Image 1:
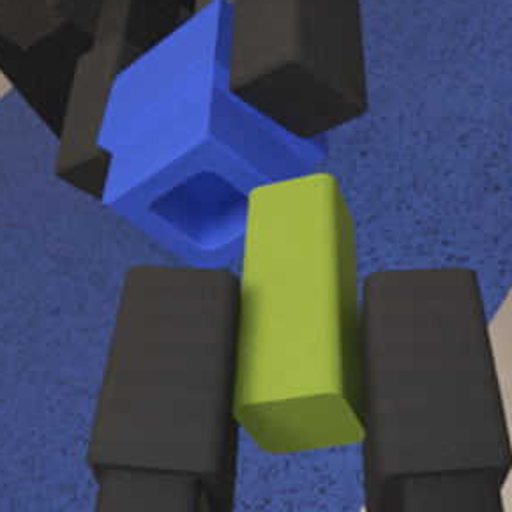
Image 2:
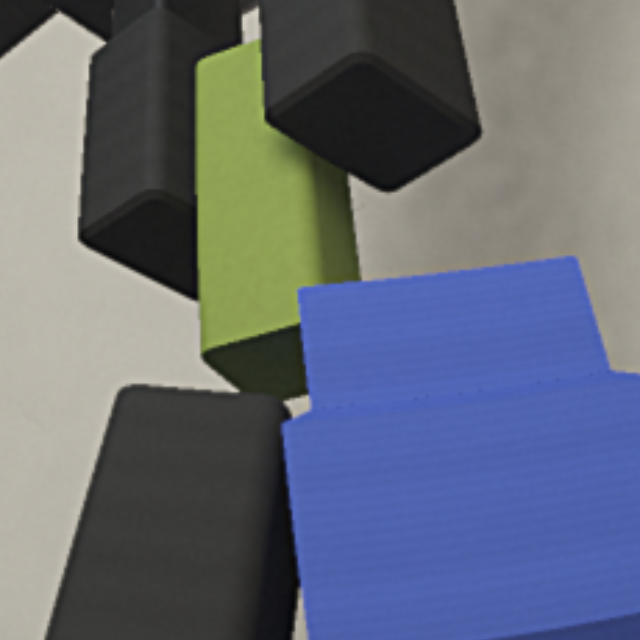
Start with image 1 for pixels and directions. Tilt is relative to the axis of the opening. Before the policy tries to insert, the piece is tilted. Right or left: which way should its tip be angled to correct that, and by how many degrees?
Left, 2 degrees
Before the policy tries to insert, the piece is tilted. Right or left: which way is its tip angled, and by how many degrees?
Right, 2 degrees
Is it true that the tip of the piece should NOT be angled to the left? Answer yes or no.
no
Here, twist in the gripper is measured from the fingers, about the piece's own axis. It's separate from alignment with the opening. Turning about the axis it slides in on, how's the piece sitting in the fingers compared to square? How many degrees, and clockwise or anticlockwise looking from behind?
18 degrees anticlockwise
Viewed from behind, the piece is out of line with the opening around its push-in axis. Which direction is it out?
Clockwise
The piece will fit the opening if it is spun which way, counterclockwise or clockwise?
counterclockwise
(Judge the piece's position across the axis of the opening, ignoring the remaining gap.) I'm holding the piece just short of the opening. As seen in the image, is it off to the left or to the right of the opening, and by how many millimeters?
To the right, 9.7 mm
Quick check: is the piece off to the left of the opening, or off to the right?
It's off to the right.
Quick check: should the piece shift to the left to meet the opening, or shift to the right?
It should shift to the left.
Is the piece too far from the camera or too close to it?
Too close to the camera, by 3.0 mm.
